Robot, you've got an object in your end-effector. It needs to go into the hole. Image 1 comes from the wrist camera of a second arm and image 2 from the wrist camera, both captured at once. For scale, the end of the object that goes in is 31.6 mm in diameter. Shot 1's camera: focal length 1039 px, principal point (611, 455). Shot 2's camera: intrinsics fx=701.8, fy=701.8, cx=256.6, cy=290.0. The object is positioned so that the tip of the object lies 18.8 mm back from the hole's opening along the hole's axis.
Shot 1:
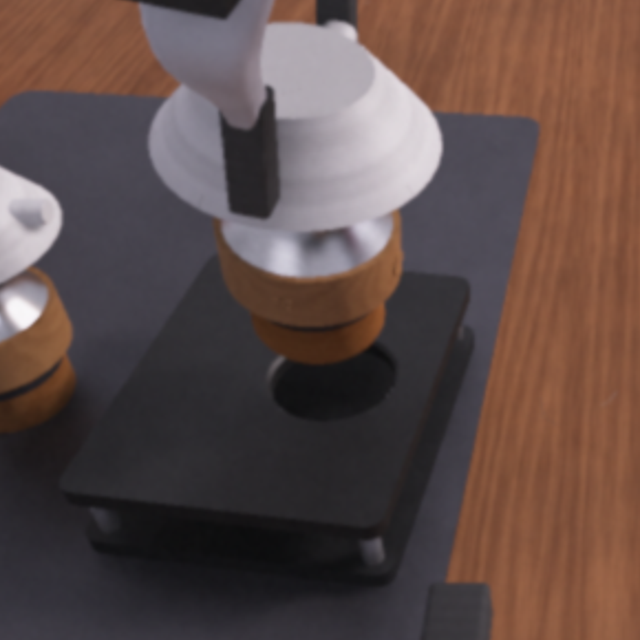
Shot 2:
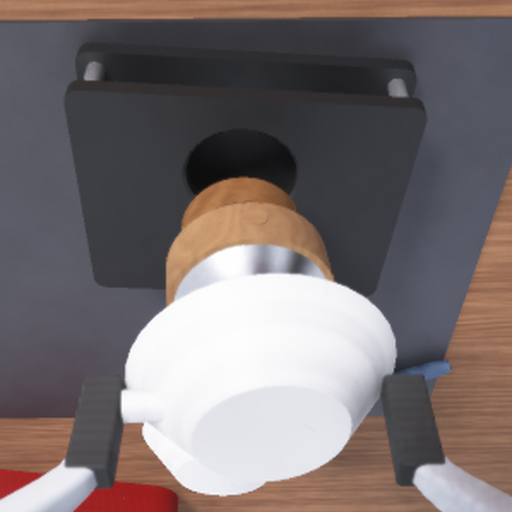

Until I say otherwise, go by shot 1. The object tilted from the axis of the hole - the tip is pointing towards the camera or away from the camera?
away
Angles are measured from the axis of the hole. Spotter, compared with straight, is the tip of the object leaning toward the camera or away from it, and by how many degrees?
Away from the camera, 8°
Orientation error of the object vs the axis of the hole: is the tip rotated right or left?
left
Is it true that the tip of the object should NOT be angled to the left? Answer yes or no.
yes
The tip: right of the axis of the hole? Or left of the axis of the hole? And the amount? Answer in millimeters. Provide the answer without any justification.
0.1 mm left
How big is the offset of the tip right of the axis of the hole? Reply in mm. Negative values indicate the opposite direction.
-0.1
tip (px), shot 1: (319, 318)
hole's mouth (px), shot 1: (332, 375)
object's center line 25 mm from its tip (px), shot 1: (310, 241)
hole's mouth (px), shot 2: (241, 177)
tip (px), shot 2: (240, 224)
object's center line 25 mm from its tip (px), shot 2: (249, 286)
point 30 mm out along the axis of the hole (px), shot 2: (240, 254)
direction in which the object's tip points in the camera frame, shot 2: [-0.11, -0.68, 0.73]
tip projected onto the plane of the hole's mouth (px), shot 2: (241, 178)
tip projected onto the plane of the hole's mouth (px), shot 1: (332, 375)
